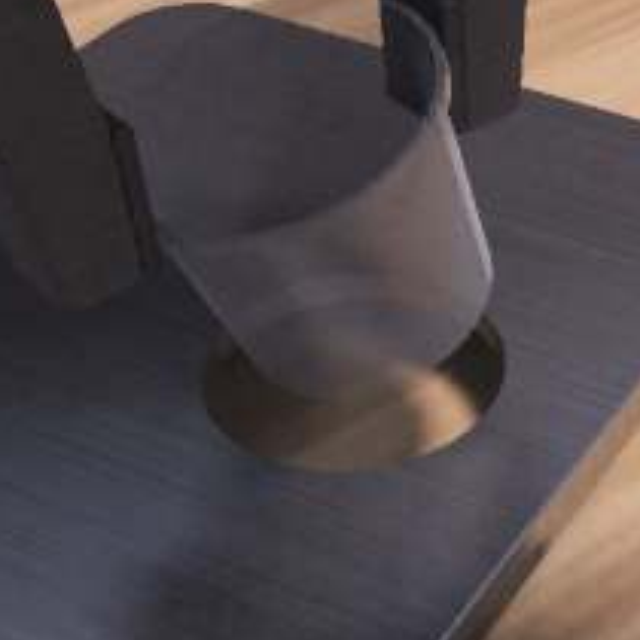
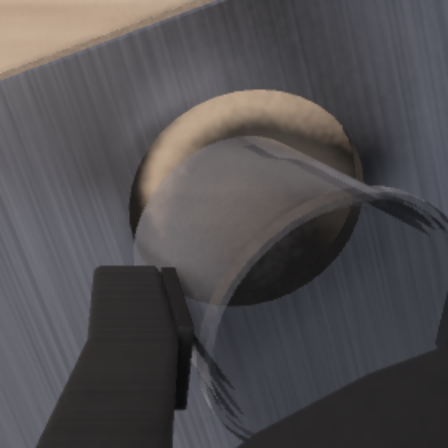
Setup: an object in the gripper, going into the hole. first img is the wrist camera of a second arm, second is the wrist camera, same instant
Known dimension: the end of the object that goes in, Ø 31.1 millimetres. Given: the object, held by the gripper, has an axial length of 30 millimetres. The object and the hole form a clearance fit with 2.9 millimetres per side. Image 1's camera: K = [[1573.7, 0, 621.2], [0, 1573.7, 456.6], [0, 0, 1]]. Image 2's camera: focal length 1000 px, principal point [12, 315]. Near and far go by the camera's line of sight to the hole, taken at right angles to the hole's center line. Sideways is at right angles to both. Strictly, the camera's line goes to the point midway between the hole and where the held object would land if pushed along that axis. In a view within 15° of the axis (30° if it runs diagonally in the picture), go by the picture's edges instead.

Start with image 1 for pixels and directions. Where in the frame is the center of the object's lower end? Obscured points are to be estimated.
[366, 295]
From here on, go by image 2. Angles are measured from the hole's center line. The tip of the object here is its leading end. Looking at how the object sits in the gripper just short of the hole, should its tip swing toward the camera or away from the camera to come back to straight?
Its tip should swing 9° away from the camera.
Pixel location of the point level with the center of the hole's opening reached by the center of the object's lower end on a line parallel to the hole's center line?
[219, 214]
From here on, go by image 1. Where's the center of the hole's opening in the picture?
[354, 365]
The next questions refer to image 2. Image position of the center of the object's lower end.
[228, 234]
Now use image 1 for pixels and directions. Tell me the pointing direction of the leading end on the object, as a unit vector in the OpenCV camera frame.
[0.20, 0.57, 0.80]
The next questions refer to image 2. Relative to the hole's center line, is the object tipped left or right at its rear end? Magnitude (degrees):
Right, 14°
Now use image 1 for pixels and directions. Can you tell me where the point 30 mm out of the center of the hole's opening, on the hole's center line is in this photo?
[327, 153]
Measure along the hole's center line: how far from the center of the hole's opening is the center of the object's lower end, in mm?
8 mm
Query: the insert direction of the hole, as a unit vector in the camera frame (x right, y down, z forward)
[-0.02, 0.73, 0.69]
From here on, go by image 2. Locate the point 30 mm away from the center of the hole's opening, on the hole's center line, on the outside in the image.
[291, 292]
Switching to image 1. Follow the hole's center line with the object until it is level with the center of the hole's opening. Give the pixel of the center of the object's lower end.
[372, 344]
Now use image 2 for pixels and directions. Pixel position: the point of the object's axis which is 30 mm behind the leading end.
[338, 330]
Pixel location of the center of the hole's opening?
[245, 204]
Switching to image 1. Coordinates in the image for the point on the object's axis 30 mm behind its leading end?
[272, 109]
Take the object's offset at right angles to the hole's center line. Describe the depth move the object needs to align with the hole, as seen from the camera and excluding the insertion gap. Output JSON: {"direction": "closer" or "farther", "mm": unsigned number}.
{"direction": "closer", "mm": 4}
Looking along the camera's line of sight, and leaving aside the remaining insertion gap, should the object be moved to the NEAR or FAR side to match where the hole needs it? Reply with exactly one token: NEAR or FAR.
NEAR
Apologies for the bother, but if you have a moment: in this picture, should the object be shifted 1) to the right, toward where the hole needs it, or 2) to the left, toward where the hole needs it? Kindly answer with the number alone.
2
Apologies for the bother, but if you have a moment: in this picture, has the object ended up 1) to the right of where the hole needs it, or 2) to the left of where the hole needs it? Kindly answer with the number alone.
1
